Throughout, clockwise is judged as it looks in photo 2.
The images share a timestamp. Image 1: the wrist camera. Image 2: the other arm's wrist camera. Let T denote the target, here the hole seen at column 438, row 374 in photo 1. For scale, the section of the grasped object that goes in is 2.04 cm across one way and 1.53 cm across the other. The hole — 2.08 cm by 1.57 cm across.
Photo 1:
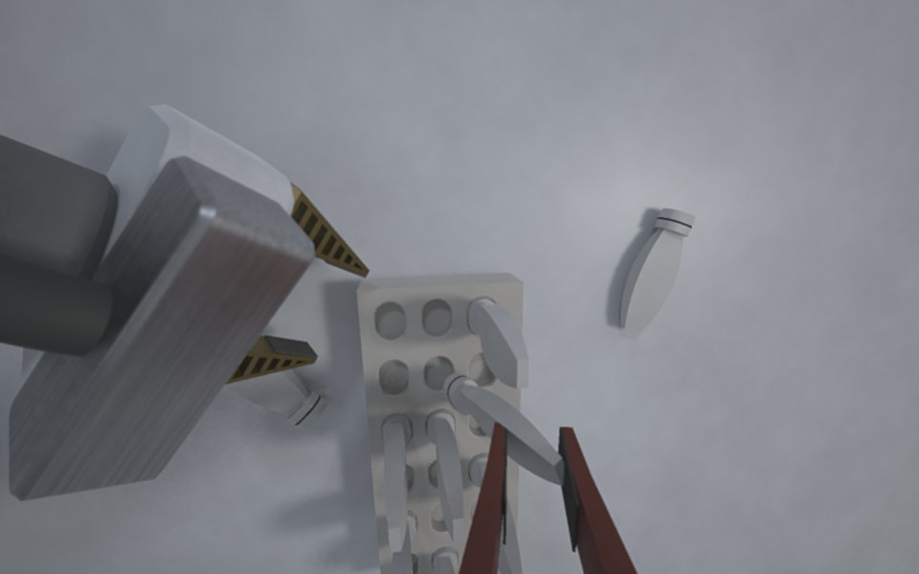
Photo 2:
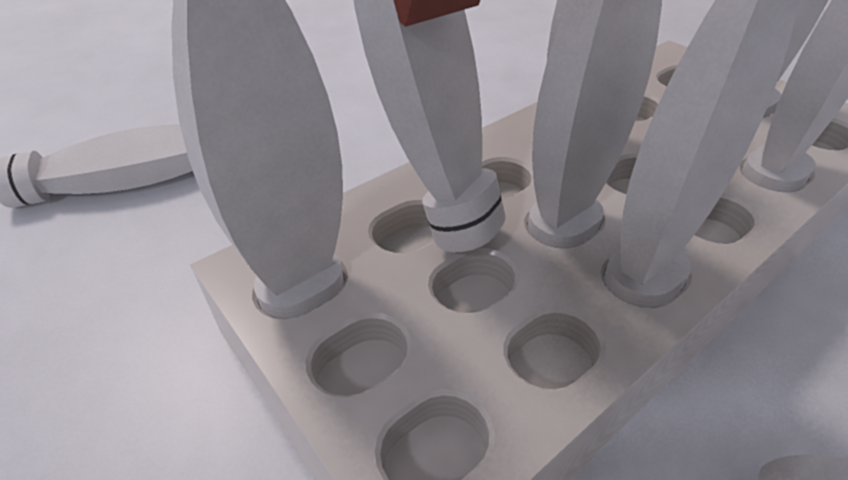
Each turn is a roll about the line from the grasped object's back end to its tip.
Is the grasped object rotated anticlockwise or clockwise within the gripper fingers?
Anticlockwise
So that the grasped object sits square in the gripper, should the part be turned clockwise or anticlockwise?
Clockwise
